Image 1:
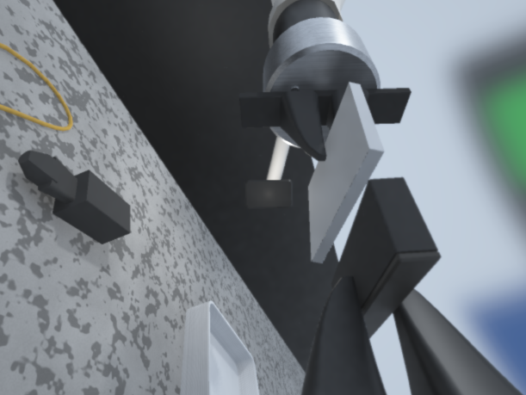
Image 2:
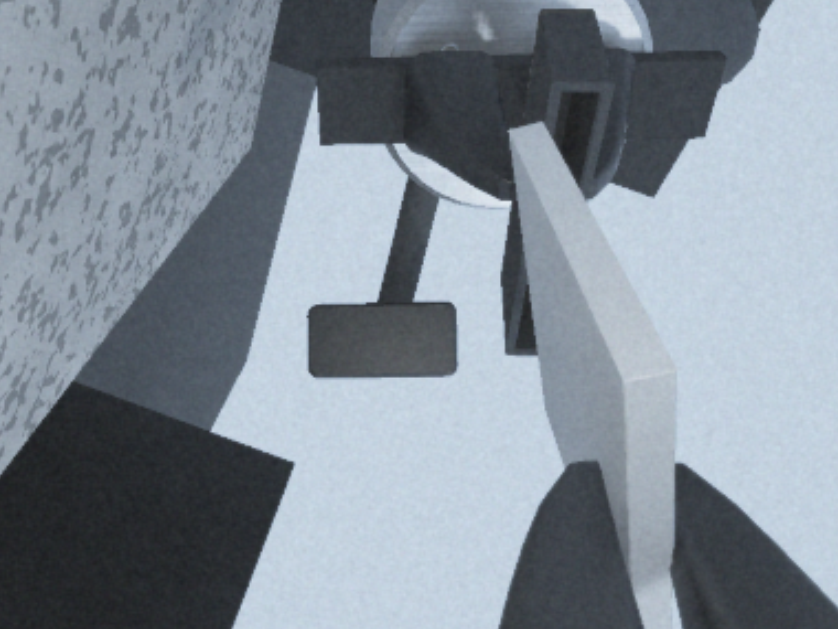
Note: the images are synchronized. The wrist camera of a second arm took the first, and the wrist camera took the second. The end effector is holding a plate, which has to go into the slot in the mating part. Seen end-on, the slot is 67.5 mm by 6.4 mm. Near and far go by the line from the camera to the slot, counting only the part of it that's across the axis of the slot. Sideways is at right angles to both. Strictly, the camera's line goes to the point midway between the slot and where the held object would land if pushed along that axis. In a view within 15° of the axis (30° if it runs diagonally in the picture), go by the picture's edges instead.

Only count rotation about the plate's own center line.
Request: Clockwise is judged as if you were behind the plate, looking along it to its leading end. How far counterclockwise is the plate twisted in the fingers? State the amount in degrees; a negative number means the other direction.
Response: +12
